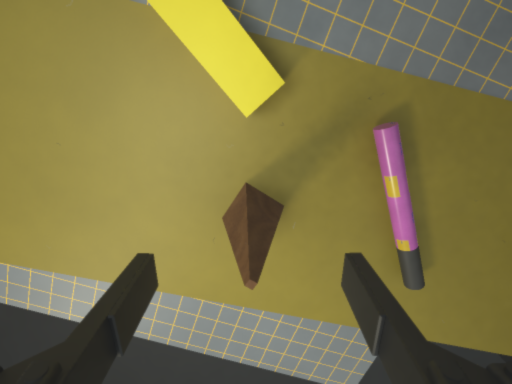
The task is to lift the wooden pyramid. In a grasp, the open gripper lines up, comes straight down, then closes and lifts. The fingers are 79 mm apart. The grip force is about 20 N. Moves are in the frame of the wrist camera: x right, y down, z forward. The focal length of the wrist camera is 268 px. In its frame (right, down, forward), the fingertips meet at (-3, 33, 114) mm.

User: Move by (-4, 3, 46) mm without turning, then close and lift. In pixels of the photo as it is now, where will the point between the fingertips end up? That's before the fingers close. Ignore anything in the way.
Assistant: (244, 252)

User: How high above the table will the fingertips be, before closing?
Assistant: 60 mm

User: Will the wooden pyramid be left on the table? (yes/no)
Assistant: no
